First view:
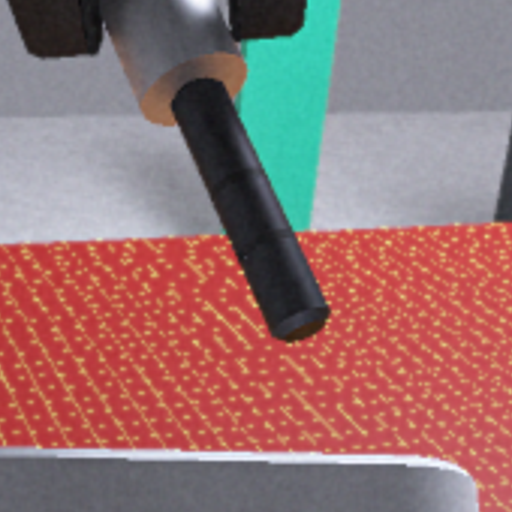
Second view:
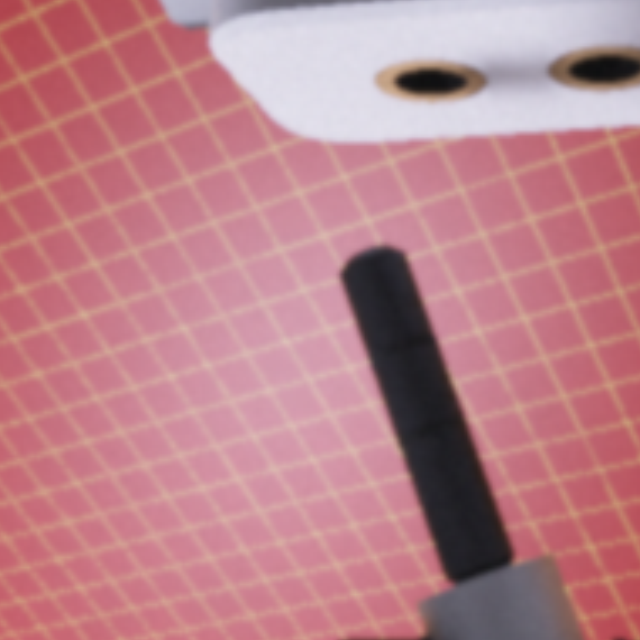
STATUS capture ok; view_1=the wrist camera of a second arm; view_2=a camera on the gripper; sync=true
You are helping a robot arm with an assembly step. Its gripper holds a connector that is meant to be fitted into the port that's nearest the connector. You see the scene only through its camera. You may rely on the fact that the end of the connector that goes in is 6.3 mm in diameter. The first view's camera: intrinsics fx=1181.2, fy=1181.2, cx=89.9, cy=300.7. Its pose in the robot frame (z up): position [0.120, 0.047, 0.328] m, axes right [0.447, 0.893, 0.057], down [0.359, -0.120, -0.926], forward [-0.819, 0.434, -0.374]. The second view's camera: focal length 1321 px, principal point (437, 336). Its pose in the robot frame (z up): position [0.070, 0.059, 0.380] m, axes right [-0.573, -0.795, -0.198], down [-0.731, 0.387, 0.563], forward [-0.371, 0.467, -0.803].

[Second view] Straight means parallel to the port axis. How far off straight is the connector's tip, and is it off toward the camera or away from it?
3.0°, away from the camera
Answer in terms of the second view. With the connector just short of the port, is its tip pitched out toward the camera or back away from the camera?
Back away from the camera
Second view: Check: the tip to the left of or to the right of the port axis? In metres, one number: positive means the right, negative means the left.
-0.0052
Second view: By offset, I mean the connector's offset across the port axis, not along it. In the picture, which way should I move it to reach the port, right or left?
right
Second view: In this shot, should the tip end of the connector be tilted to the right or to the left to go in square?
It should be tilted to the right.
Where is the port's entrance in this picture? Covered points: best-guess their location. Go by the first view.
(255, 492)
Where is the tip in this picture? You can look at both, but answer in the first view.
(304, 331)
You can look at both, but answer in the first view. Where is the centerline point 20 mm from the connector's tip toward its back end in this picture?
(229, 166)
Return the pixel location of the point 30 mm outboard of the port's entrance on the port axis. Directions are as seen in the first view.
(246, 204)
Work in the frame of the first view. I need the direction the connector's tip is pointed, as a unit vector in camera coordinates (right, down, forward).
[0.33, 0.86, -0.40]
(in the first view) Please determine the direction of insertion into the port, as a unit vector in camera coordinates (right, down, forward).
[-0.02, 0.92, -0.38]
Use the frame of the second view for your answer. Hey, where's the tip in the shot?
(369, 255)
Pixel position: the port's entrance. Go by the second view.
(430, 81)
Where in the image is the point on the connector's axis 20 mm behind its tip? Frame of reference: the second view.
(444, 466)
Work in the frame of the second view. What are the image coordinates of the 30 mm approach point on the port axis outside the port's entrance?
(425, 410)
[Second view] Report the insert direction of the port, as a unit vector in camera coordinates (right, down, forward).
[0.01, -0.98, 0.20]
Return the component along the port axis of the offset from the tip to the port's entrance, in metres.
0.0160
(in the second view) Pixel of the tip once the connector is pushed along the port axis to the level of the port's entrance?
(373, 85)
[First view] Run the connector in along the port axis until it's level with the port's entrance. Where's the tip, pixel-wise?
(313, 492)
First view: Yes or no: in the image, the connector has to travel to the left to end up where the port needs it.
Yes
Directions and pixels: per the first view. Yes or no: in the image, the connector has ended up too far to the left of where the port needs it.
No
